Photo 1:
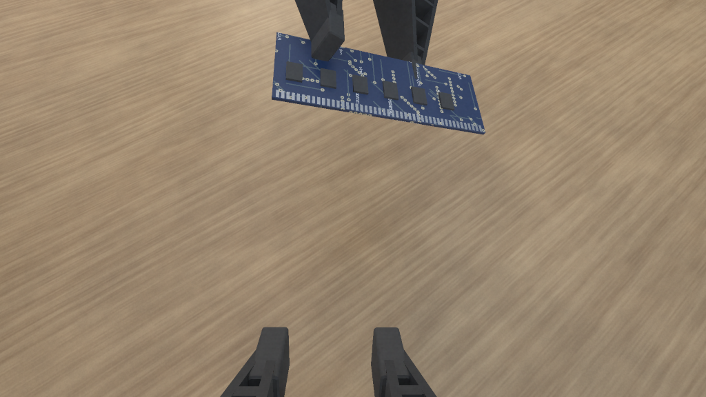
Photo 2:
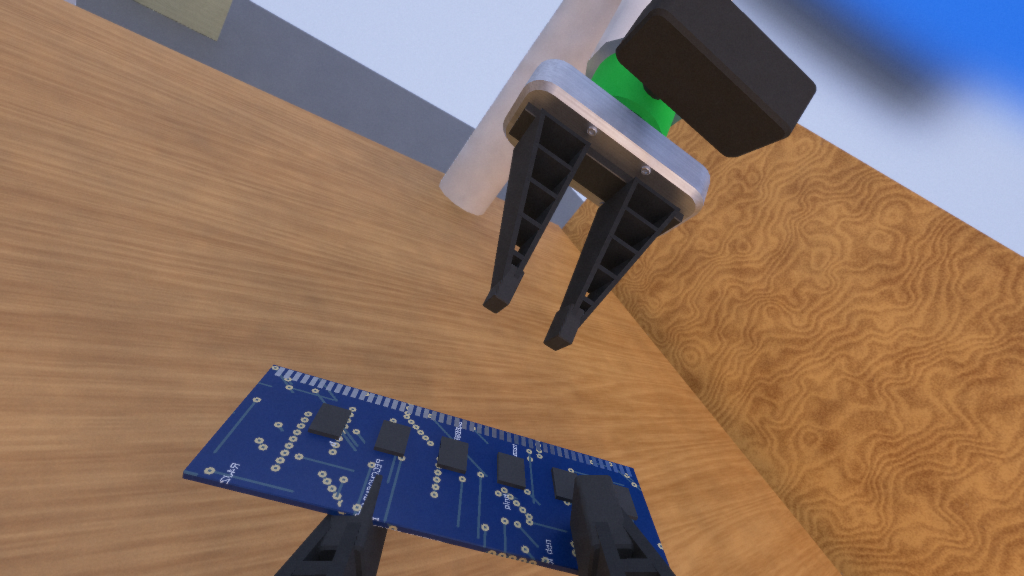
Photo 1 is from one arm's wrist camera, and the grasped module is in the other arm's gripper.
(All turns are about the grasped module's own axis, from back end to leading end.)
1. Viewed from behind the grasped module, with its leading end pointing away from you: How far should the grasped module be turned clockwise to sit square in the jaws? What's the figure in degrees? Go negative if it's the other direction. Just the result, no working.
-18
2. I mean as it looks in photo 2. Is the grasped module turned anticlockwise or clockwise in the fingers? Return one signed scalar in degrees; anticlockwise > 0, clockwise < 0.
-18
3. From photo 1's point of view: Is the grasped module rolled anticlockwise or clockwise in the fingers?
Anticlockwise
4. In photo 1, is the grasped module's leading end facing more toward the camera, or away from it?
Toward
